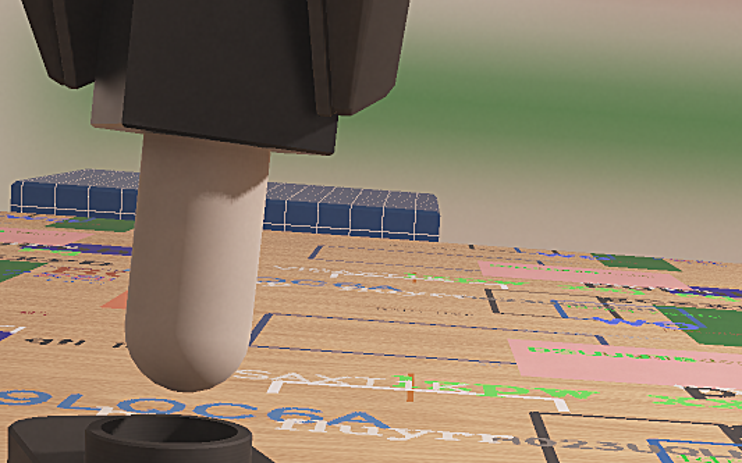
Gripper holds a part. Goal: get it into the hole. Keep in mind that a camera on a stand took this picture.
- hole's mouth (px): (169, 429)
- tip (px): (181, 390)
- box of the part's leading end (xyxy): [169, 388, 194, 392]
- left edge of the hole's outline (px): (100, 426)
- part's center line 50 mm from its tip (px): (215, 70)
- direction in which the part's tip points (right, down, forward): [-0.13, 0.98, 0.12]
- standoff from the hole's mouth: 6 mm
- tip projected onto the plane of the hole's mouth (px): (180, 429)
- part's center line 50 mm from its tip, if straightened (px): (194, 67)

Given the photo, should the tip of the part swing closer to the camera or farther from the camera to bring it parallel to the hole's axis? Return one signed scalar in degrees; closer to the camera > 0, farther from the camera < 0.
-3

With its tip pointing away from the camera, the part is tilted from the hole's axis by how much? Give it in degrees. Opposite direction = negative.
-3

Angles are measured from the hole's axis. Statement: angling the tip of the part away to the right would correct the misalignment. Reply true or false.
true
